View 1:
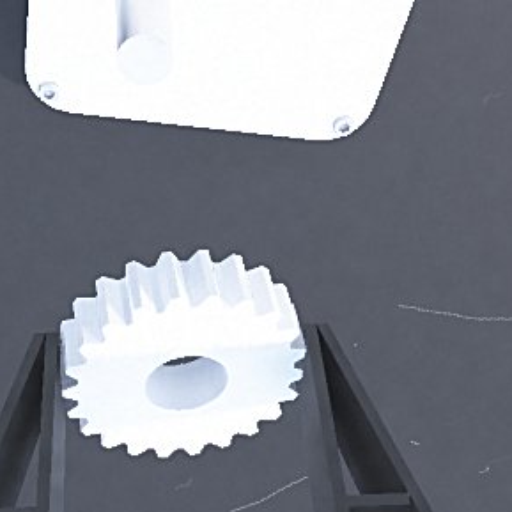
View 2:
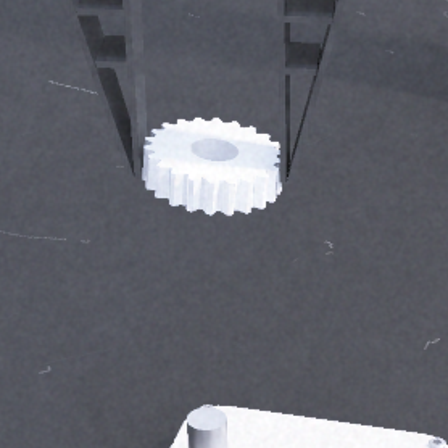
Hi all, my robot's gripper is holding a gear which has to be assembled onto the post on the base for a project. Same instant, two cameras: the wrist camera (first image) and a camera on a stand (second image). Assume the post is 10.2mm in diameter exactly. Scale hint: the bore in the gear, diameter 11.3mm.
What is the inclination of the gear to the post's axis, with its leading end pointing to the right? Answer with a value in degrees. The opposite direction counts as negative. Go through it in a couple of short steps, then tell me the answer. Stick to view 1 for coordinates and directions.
Leading end at (177, 338)
10 mm back along its center line: (188, 395)
If it were straight, that would be at (180, 396)
The difference has a component of 8.5 px to the right
At about 7.69 px/mm, that's 8.5 / 7.69 = 1.1 mm
Its tail end leans asin(1.1 / 10) = 6° that way, so its leading end points to the left
So: -6
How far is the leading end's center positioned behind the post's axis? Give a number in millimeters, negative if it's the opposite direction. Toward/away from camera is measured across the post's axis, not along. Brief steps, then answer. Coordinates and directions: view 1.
View 1: leading end at (177, 338), post at (145, 60)
View 2: leading end at (211, 180), post at (206, 418)
Let g be the gap along the axis, d the offset away from view 1's camera, and s the offset to the right in view 1
s ≈ 3.0 mm
In view 1 it looks 35.7 mm out along the axis: 0.56 g + 0.83 d - 0.01 s = 35.7
In view 2 it looks 55.2 mm out along the axis: 0.83 g - 0.56 d - 0.07 s = 55.2
Solving: g = 65.8 mm, d = -1.4 mm
So: -1.4
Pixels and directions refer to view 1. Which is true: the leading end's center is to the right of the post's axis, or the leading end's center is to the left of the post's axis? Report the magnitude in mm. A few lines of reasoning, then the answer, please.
Leading end at (177, 338), post at (145, 60)
Gap along the axis ≈ 66.2 mm
Pushed straight on, it lands at (161, 53)
Its miss has a component of 17.0 px to the right
Scale that way ≈ 5.71 px/mm
Offset = 17.0 / 5.71 = 3.0 mm
So: Right, 3.0 mm
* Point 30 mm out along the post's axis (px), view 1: (149, 172)
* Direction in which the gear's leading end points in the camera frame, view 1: [-0.14, -0.79, 0.59]
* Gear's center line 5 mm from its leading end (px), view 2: (213, 161)
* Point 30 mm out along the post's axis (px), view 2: (203, 316)
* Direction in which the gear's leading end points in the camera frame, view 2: [-0.13, 0.79, 0.60]
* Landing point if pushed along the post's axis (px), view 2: (219, 416)
